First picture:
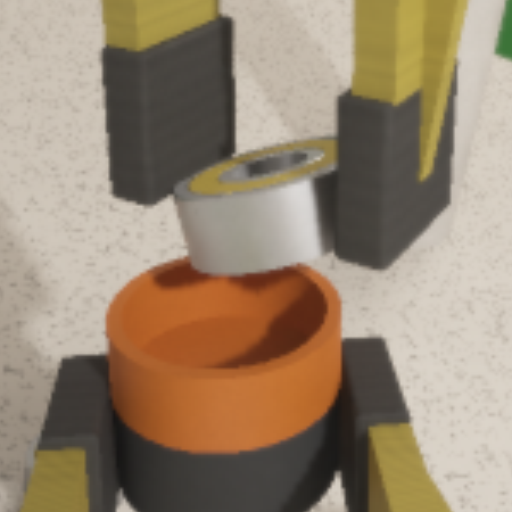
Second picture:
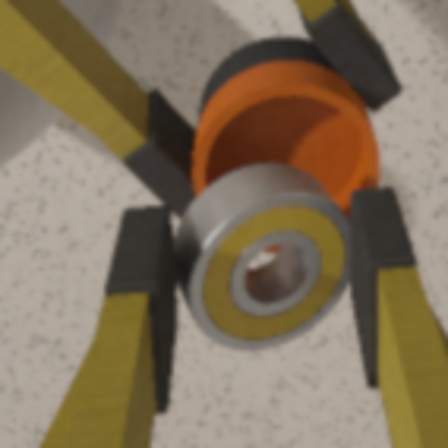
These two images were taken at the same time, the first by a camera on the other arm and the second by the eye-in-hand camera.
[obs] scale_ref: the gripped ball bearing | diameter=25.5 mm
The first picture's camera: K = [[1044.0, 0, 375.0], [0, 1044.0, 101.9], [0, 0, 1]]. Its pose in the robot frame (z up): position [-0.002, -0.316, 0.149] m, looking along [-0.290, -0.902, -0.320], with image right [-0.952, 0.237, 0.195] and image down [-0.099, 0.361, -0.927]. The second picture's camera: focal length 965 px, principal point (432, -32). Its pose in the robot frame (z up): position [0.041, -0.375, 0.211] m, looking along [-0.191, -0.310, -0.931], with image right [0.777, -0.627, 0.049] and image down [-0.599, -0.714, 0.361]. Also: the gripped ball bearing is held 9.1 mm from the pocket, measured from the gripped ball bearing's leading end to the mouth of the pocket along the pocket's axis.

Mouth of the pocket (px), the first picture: (225, 308)
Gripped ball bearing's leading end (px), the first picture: (288, 234)
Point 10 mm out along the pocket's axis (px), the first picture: (223, 239)
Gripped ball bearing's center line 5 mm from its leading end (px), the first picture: (279, 197)
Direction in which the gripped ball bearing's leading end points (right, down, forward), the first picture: [0.22, 0.96, 0.17]
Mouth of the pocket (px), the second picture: (288, 171)
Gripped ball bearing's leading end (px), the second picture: (255, 239)
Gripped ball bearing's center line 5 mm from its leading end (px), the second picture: (266, 257)
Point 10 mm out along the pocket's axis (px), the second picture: (291, 201)
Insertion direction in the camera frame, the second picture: [-0.19, -0.26, 0.95]
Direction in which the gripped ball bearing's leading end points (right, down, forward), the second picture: [-0.48, -0.28, 0.83]
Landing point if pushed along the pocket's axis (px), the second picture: (254, 210)
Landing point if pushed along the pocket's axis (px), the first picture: (288, 296)

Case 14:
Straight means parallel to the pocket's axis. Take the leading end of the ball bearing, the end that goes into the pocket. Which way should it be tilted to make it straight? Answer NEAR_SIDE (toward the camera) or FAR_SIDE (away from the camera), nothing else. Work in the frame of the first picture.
FAR_SIDE

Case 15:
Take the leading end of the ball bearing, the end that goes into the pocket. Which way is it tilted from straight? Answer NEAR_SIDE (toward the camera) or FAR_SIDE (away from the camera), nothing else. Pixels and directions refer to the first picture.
NEAR_SIDE

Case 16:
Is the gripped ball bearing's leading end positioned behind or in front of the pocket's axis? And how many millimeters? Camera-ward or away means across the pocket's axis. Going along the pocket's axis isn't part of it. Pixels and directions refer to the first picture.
Behind, 2.3 mm

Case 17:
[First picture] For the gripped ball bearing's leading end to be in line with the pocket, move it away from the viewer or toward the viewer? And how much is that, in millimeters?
Toward, 2.3 mm

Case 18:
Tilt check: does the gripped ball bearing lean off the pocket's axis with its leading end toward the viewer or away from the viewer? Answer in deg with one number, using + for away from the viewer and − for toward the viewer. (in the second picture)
-4

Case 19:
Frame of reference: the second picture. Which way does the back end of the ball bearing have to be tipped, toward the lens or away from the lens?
Toward the lens
